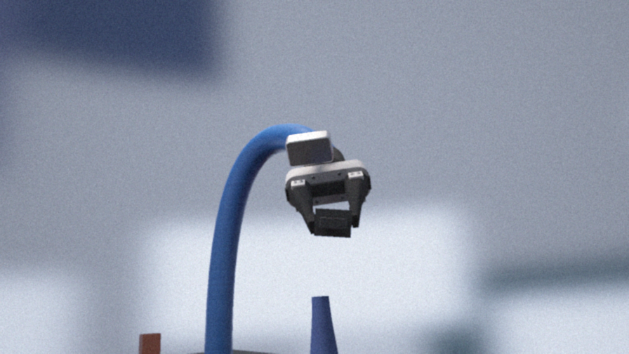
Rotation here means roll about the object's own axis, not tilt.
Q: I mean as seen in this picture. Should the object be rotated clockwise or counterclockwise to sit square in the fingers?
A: counterclockwise

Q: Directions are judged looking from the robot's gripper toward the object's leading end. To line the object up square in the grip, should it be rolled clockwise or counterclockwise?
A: clockwise
